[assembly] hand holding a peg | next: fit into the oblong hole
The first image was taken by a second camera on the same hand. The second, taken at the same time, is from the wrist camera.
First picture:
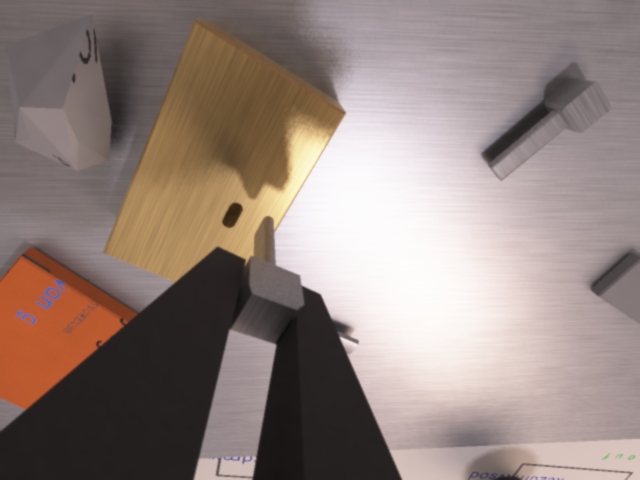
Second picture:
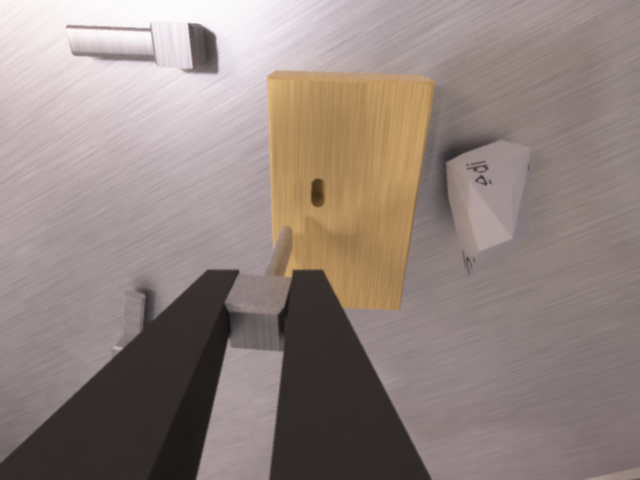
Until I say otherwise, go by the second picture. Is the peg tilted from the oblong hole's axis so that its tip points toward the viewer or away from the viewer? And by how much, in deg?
1.3° toward
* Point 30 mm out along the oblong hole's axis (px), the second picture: (313, 244)
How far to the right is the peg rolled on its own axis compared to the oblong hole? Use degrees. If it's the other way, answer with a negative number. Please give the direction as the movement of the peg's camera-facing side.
-0.9
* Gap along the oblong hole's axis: 14 mm
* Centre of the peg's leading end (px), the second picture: (287, 238)
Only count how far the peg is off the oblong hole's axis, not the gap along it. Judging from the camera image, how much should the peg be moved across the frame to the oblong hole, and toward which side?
6 mm toward the right
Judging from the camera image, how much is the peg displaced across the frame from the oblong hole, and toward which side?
6 mm toward the left
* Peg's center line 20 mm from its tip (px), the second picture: (271, 283)
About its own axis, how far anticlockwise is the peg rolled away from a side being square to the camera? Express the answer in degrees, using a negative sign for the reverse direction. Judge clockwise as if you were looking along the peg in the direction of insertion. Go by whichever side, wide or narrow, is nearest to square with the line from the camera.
18.3
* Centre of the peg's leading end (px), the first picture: (263, 228)
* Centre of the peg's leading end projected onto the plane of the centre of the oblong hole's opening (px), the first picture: (266, 206)
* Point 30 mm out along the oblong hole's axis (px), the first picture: (214, 271)
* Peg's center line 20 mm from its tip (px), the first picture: (263, 272)
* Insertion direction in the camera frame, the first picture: [-0.07, -0.47, 0.88]
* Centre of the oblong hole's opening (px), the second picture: (318, 193)
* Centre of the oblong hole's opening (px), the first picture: (232, 215)
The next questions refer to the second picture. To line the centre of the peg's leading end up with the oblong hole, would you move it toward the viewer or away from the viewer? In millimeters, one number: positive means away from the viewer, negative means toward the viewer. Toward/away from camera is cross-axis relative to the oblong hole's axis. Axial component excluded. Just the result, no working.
-8
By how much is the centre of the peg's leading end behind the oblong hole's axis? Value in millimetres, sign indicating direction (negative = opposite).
8
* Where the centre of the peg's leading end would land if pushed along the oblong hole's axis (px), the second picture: (292, 215)
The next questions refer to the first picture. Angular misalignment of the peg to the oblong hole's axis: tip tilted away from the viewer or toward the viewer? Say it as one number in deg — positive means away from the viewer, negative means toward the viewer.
0.0
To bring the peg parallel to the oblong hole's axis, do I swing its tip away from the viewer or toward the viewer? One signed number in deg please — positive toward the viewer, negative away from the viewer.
0.0
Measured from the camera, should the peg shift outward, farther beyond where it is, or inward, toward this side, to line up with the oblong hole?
Outward
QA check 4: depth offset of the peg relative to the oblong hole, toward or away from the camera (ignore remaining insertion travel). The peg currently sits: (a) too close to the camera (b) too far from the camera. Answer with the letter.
a
